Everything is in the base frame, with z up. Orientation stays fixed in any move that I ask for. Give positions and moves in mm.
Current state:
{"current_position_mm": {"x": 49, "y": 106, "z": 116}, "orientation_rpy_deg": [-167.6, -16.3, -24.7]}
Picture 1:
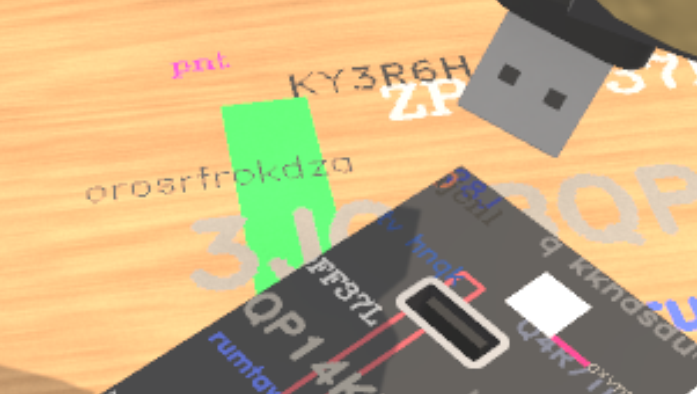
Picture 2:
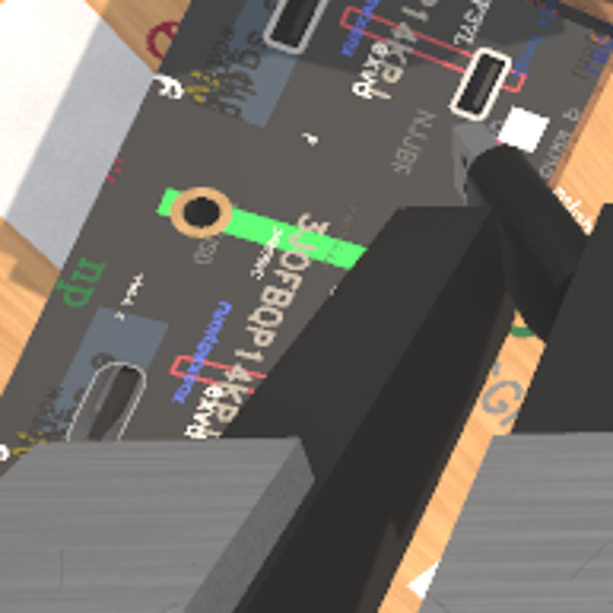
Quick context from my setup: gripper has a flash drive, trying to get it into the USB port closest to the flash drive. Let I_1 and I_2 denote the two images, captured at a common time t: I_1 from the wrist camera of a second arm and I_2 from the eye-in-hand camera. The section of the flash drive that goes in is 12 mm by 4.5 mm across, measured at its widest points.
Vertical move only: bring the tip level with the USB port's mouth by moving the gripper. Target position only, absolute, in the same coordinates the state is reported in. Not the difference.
{"x": 49, "y": 106, "z": 83}
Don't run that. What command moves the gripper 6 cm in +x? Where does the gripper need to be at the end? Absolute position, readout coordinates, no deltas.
{"x": 109, "y": 106, "z": 116}
